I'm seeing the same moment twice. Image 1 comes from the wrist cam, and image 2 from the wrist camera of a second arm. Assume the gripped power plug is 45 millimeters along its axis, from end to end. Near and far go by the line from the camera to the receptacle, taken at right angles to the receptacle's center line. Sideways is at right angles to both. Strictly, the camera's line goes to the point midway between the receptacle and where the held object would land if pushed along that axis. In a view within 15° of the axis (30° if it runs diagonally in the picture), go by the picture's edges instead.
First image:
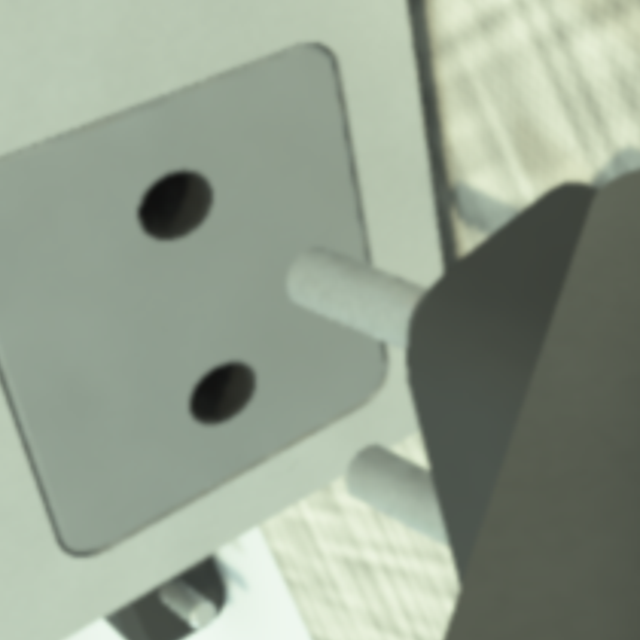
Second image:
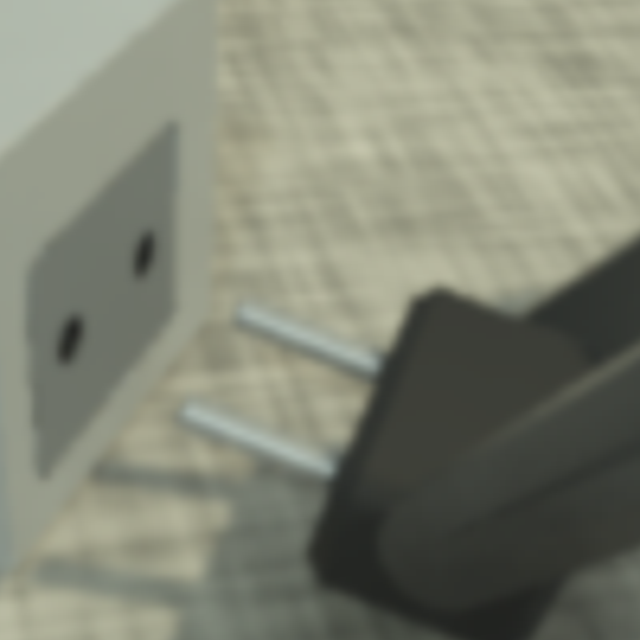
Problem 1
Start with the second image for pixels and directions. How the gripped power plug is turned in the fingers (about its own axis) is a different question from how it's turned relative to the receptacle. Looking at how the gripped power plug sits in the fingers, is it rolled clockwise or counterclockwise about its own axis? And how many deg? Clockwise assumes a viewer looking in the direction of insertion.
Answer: Counterclockwise, 12 degrees
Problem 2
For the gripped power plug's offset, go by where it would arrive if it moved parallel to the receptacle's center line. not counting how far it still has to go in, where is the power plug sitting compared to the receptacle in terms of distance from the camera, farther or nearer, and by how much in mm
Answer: farther, 1.6 mm
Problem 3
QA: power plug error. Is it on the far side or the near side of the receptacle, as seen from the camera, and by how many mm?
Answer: Far side, 1.6 mm
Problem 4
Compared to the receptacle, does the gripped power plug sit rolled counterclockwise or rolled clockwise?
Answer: Counterclockwise
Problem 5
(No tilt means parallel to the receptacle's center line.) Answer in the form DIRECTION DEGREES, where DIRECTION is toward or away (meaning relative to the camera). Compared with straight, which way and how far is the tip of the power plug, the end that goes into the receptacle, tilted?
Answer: toward 12
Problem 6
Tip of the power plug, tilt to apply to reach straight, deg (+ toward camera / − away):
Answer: -12°
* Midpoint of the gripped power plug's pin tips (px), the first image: (335, 375)
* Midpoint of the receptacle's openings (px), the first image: (200, 303)
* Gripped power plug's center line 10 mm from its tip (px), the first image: (431, 420)
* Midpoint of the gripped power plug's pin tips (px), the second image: (210, 358)
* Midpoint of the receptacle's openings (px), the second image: (108, 295)
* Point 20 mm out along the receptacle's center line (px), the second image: (268, 338)
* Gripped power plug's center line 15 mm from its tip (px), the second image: (331, 407)
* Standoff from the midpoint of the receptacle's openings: 13.5 mm
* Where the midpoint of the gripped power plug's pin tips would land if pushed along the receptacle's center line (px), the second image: (105, 329)
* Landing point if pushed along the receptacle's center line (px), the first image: (250, 292)
